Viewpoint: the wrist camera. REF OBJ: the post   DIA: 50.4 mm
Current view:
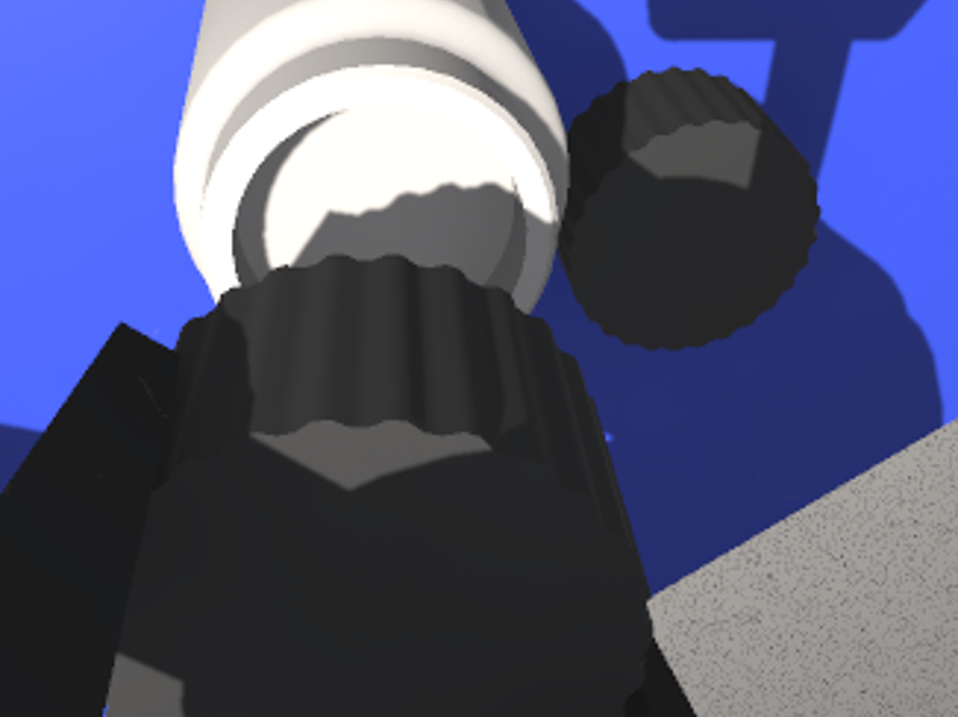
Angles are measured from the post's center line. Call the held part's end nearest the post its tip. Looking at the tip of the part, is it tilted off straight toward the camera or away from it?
Away
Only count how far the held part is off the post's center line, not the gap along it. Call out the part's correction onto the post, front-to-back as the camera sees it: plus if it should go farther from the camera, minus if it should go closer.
-9.9 mm
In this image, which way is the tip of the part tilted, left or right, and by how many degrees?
Right, 4 degrees
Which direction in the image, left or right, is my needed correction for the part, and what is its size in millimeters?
Right, 4.7 mm
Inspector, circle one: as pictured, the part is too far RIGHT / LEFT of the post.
Left
